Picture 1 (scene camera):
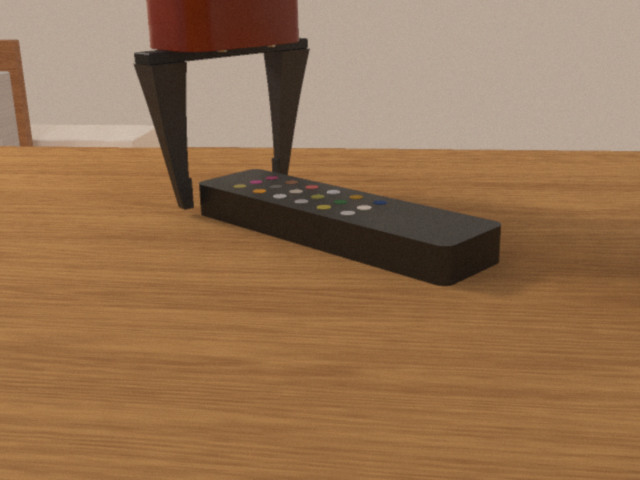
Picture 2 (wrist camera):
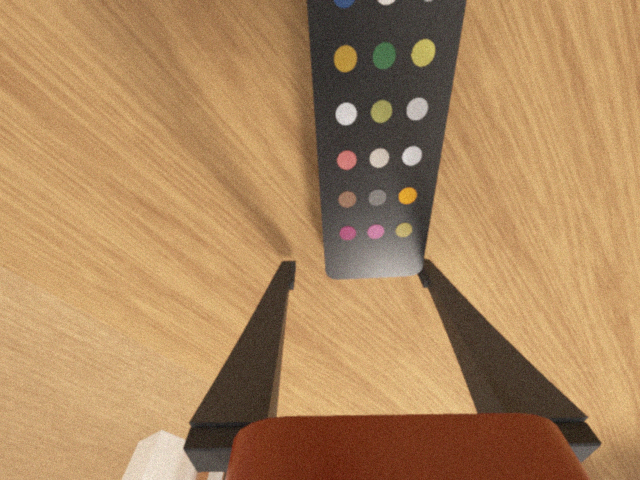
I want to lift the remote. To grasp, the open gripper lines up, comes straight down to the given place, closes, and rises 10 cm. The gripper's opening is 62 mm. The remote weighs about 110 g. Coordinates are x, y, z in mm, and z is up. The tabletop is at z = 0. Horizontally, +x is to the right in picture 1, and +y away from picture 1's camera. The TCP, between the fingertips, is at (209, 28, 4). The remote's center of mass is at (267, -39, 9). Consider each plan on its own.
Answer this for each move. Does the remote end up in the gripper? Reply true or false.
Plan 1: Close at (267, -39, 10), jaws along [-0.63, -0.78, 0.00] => true
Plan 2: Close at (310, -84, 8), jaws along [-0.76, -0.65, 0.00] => true
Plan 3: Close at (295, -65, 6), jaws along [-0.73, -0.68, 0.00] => true
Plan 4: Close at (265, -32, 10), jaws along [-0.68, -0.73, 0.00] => true
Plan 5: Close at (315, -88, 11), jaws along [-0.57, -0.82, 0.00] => true
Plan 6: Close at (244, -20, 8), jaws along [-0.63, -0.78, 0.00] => true
